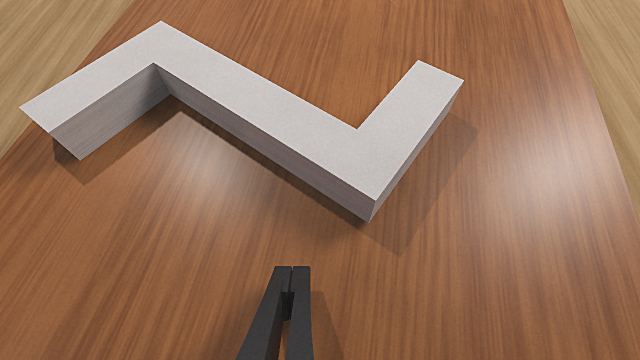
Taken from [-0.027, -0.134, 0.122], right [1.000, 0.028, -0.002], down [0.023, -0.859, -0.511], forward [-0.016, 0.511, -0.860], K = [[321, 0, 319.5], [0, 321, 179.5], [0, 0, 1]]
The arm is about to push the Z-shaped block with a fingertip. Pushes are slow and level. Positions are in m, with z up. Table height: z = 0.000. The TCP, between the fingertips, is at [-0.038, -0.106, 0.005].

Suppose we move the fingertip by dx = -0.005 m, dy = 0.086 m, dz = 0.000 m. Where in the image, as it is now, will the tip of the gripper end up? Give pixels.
[295, 102]

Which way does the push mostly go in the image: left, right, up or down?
up

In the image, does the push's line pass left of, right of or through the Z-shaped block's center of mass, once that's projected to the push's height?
Right of it

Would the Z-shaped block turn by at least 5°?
Yes.

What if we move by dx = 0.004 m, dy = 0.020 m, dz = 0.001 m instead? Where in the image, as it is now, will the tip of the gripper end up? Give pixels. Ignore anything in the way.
[307, 227]

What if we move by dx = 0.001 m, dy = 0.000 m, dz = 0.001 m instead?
[294, 278]
